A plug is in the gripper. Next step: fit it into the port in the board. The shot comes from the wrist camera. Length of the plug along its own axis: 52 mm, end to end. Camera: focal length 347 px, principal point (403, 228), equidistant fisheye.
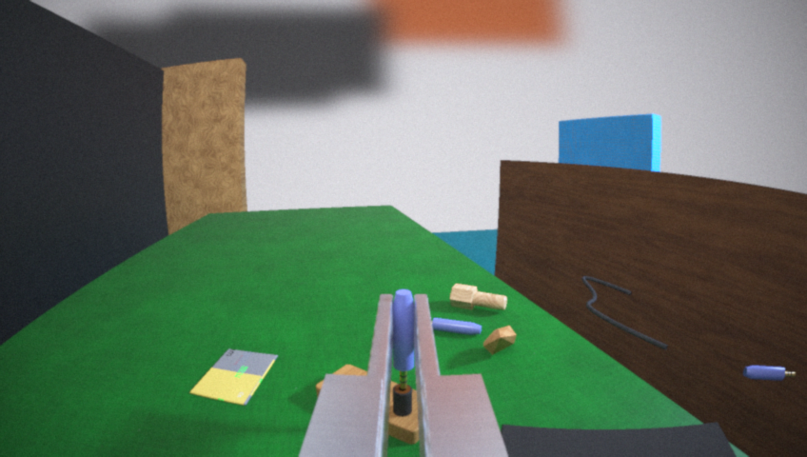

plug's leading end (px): (403, 387)
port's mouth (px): (402, 388)
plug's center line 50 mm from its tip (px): (403, 297)
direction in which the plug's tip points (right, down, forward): [0.00, 0.98, 0.20]
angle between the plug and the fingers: 90°
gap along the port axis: 0 mm
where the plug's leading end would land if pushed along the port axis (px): (403, 388)
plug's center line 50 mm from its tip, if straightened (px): (403, 297)

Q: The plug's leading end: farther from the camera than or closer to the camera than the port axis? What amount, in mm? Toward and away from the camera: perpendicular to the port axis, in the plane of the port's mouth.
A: farther, 1 mm
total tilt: 0°
